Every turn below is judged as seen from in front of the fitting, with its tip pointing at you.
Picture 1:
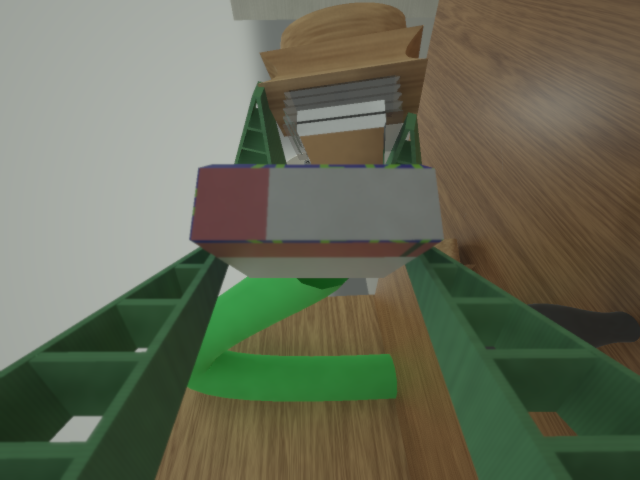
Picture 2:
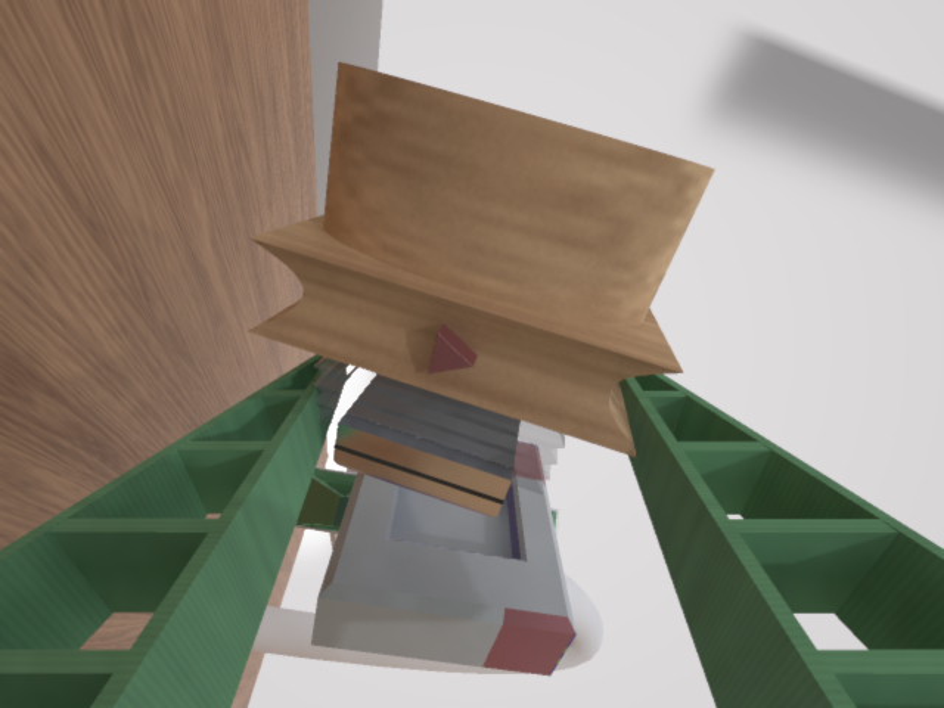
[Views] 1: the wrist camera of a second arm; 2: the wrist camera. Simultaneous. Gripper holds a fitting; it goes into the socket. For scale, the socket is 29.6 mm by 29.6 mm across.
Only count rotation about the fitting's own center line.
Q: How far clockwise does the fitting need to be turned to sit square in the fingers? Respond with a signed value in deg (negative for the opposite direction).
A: +11
